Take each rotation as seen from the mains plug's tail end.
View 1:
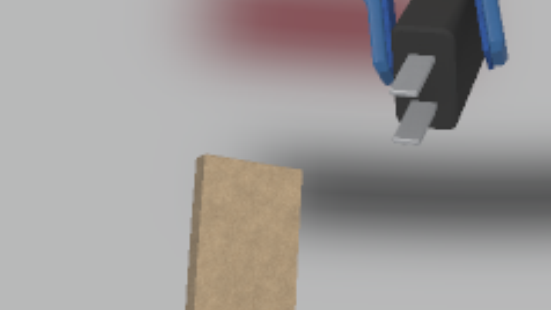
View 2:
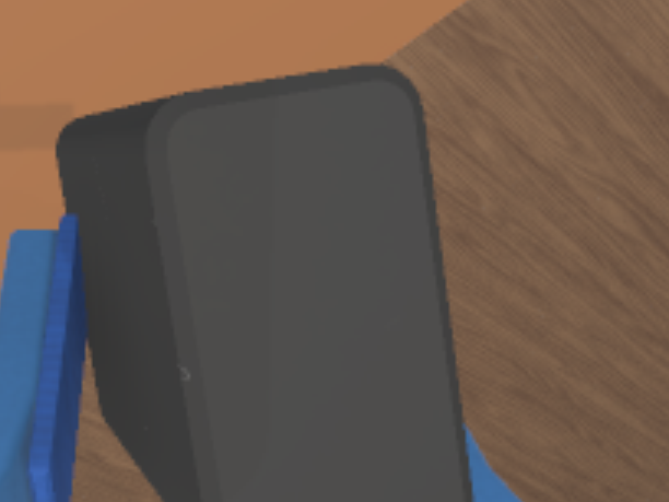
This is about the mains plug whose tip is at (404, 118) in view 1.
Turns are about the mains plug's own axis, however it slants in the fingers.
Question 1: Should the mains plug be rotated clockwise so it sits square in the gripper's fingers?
Yes
